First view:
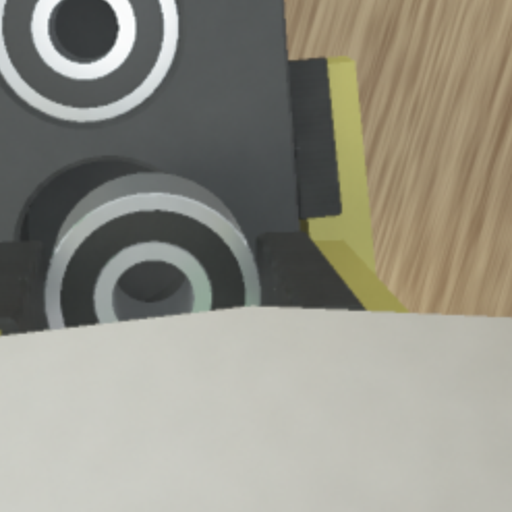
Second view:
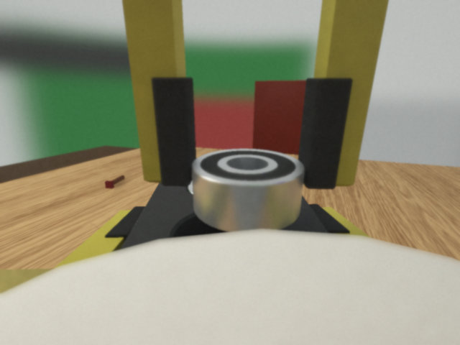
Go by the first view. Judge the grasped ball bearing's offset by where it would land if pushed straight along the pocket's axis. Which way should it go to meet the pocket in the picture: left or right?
Left
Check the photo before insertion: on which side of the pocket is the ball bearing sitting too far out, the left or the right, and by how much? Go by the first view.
The right, 8.0 mm
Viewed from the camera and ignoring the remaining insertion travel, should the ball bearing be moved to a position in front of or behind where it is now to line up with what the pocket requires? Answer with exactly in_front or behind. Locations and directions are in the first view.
behind
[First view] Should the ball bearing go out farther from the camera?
Yes
